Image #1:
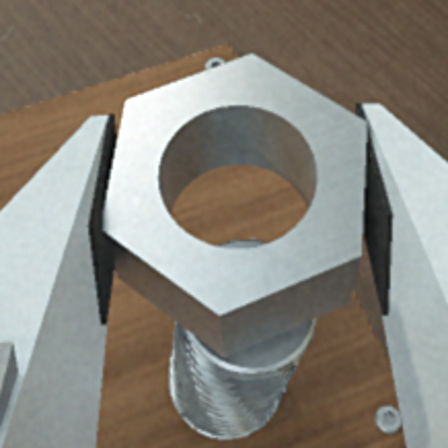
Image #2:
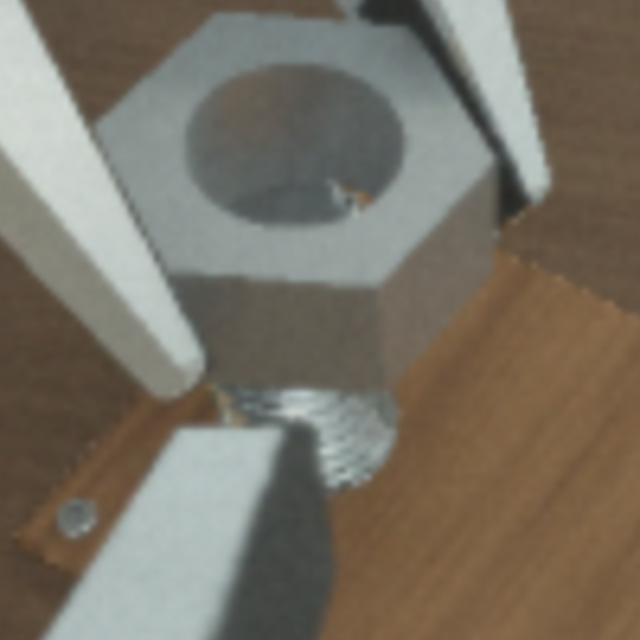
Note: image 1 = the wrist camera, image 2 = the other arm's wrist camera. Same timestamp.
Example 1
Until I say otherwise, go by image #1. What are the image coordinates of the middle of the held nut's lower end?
(239, 228)
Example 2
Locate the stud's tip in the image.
(249, 302)
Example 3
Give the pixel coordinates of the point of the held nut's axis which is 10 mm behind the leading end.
(238, 197)
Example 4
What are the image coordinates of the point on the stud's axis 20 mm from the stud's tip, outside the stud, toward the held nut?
(266, 246)
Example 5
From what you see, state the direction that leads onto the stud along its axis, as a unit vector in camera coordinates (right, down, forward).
[-0.05, 0.54, 0.84]
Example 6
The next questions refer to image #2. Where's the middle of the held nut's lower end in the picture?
(306, 259)
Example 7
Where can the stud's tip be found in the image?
(249, 219)
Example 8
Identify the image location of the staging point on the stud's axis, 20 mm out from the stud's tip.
(209, 91)
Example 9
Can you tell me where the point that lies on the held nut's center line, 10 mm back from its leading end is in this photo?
(300, 193)
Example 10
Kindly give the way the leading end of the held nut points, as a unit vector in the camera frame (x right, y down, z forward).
[-0.11, 0.54, 0.84]
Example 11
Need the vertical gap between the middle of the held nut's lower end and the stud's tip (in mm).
2.8 mm
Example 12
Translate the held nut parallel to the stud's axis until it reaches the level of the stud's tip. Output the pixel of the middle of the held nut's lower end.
(311, 275)
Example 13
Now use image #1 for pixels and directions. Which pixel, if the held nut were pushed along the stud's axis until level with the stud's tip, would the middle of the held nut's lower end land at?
(237, 236)
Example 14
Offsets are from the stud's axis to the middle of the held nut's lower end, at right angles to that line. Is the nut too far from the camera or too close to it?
Too far from the camera, by 9.0 mm.
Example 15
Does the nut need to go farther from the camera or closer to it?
Closer to the camera, by 9.0 mm.
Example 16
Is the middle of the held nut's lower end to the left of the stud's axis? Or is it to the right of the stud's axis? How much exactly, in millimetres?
Left, 4.0 mm
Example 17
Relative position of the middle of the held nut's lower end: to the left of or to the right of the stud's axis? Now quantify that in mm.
Left, 4.0 mm
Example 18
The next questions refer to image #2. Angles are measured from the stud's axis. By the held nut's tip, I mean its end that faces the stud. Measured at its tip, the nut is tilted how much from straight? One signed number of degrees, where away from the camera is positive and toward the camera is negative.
-2°
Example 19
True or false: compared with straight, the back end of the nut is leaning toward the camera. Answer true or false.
false
